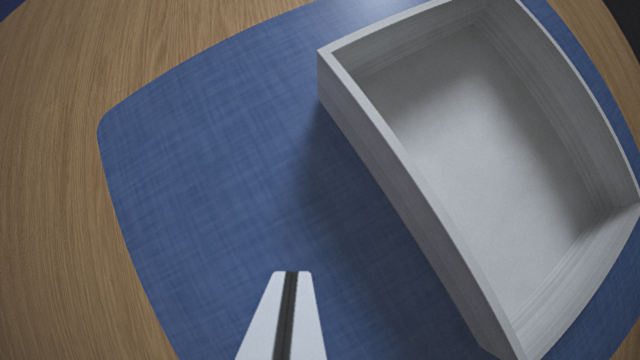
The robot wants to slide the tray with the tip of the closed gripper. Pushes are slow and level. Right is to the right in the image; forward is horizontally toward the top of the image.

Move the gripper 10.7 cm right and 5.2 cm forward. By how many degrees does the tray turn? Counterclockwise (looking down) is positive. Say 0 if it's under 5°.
0
